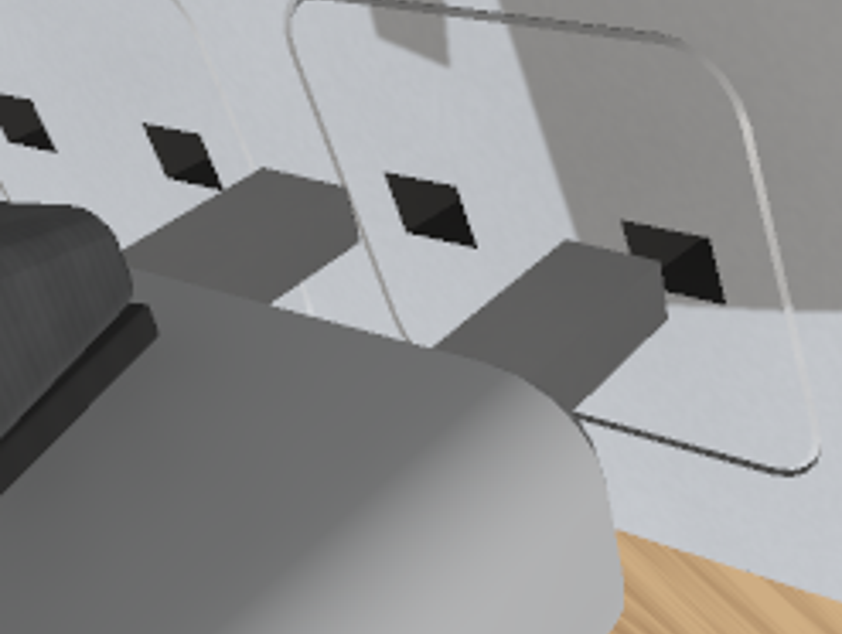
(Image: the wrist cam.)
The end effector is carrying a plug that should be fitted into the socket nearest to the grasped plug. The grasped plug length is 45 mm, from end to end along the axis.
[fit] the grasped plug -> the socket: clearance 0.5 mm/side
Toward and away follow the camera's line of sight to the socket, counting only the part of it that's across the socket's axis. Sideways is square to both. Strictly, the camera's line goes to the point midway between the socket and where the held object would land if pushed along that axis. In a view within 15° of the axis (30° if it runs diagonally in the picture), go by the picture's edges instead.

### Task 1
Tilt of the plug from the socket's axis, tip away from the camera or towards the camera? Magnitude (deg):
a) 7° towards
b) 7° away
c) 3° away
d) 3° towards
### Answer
b
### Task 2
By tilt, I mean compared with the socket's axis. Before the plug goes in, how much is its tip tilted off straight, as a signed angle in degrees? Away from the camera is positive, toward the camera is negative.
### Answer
+7°
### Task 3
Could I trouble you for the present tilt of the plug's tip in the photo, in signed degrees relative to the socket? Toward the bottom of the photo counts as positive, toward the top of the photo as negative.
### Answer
-3°
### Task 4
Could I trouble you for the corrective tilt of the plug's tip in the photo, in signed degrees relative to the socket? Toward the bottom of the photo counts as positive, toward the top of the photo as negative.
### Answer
+3°
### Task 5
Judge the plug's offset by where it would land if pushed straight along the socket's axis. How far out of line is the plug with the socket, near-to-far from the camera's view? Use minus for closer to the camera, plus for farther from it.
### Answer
-4.5 mm
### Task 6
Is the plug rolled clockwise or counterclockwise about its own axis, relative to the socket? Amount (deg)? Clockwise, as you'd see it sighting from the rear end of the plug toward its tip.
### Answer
clockwise, 7°
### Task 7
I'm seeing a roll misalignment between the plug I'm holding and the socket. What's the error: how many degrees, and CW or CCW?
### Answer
7° CW
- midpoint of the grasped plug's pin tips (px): (464, 236)
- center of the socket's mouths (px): (545, 235)
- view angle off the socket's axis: 57°
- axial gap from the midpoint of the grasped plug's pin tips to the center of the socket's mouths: 7.5 mm
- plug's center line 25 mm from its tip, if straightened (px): (57, 496)
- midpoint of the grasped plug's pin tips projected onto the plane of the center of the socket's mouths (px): (554, 179)
